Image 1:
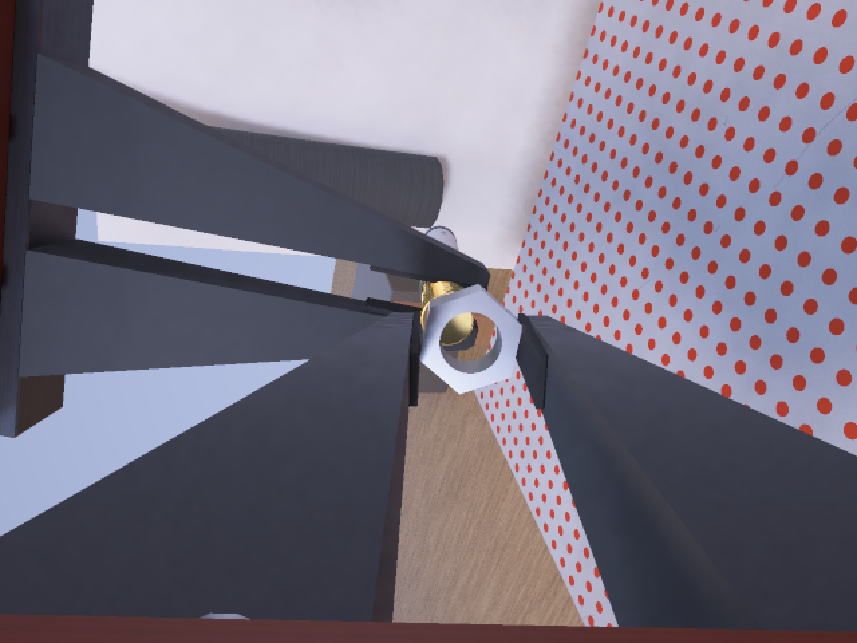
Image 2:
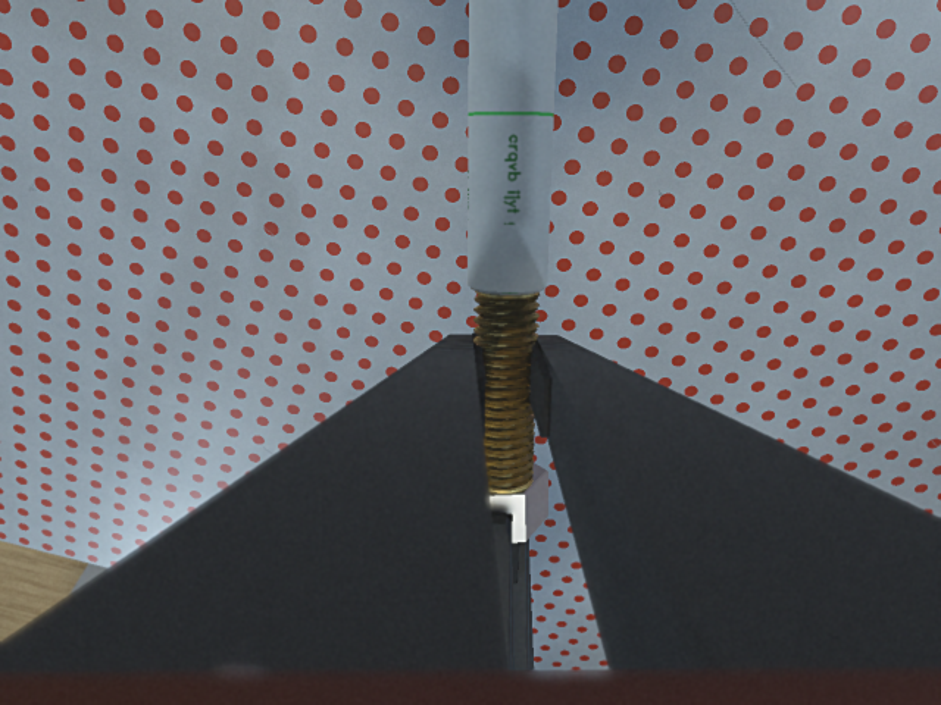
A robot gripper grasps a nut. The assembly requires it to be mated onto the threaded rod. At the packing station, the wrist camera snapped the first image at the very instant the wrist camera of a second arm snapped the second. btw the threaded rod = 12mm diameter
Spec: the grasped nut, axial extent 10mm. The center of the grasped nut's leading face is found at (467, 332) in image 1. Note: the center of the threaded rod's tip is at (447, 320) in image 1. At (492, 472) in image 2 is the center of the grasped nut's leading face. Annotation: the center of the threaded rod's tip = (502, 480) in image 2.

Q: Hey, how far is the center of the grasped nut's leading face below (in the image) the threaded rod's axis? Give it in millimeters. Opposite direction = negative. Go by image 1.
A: 3

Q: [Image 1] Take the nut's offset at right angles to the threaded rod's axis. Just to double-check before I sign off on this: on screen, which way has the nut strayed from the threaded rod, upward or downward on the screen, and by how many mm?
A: Downward, 3 mm

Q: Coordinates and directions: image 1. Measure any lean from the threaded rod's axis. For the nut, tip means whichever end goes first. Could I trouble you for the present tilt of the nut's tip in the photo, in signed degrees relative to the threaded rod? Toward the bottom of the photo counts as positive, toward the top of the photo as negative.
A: +3°

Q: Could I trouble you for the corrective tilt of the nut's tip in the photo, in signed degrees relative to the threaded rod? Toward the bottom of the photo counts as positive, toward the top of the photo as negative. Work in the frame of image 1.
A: -3°

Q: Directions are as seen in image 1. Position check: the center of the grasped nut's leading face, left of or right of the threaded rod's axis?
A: right

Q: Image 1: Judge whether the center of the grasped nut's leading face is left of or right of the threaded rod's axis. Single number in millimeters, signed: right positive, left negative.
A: 4
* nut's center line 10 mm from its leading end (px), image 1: (470, 343)
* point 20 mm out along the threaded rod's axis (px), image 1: (449, 345)
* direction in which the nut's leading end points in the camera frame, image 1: [0.00, -0.19, 0.98]
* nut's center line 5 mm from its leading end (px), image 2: (493, 495)
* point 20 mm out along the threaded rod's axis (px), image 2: (500, 571)
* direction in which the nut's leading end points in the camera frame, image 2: [-0.04, -0.96, -0.27]
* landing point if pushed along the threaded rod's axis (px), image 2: (492, 469)
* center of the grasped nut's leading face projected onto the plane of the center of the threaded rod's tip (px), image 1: (467, 332)
